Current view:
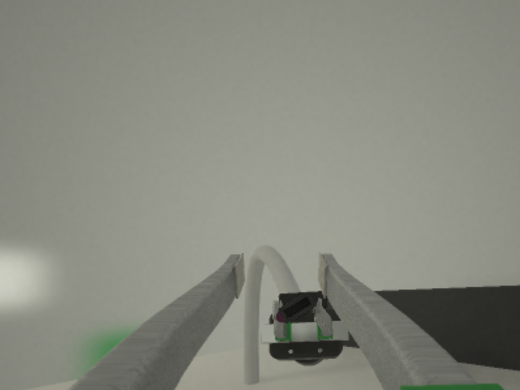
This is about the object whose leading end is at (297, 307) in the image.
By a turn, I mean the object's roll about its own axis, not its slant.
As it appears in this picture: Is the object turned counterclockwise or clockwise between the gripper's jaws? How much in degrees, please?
27 degrees counterclockwise

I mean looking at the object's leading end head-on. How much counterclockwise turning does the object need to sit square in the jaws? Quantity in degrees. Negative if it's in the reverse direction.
-27
